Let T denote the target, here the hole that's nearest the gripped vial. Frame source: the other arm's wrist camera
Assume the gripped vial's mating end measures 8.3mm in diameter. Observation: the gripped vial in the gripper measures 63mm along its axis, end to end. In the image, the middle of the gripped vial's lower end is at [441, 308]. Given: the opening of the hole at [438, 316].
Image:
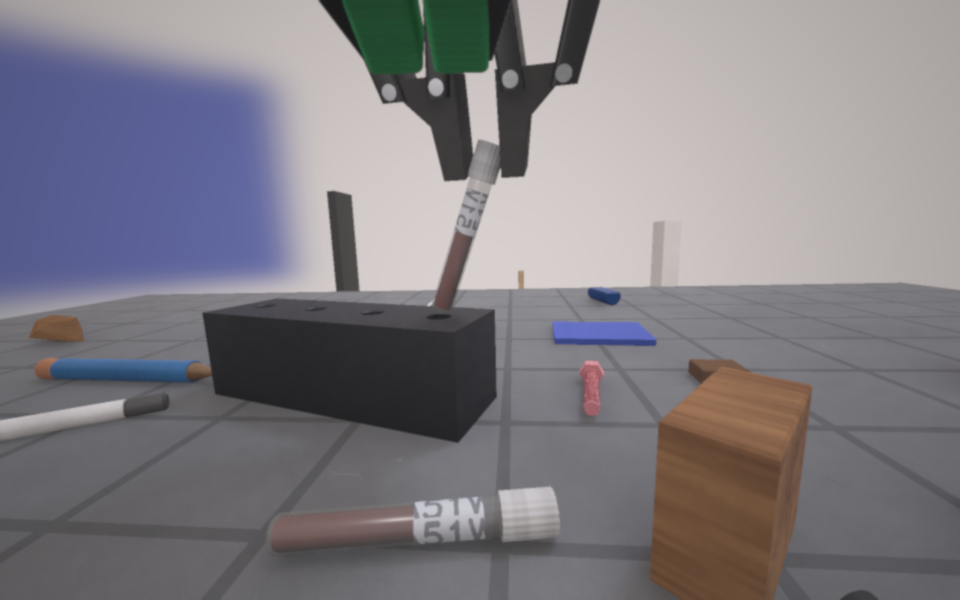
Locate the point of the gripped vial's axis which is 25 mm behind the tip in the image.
[460, 248]

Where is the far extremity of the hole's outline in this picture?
[438, 314]

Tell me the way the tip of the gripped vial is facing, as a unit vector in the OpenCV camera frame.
[-0.31, 0.91, 0.28]

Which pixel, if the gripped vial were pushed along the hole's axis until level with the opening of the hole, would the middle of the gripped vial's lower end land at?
[441, 314]

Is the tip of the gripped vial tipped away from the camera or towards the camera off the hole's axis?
away

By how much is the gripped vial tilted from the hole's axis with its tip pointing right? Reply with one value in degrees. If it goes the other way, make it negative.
-19

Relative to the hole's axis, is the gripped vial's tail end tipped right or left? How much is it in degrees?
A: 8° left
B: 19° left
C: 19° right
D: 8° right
C

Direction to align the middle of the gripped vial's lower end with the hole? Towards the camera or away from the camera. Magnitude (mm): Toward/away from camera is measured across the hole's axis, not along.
3.9 mm towards

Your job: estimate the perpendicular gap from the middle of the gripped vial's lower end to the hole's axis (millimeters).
4.1
